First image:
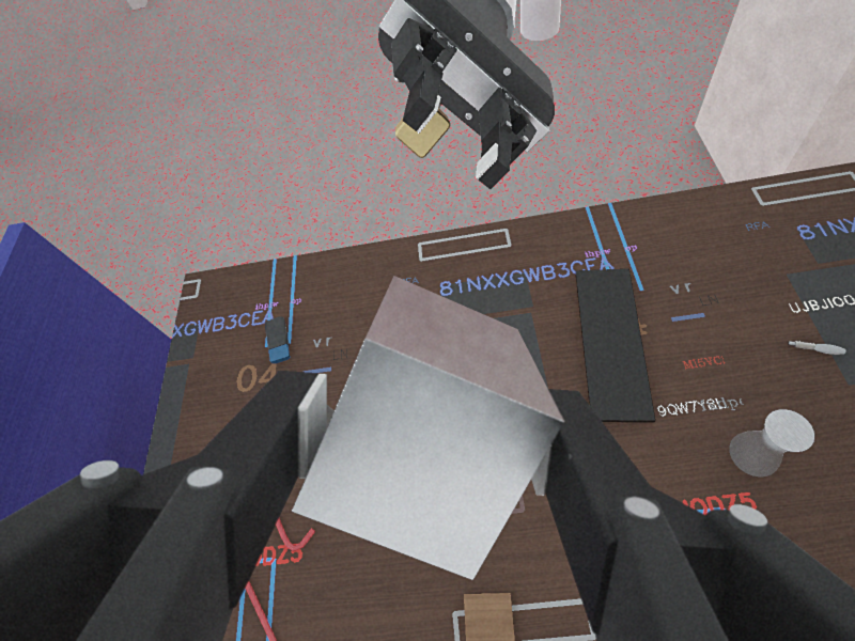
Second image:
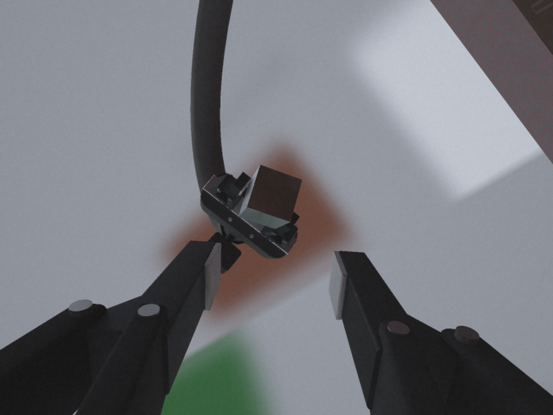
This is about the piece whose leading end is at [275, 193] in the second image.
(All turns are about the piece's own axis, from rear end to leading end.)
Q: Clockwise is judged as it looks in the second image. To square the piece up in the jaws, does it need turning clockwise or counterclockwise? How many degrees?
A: clockwise, 20 degrees
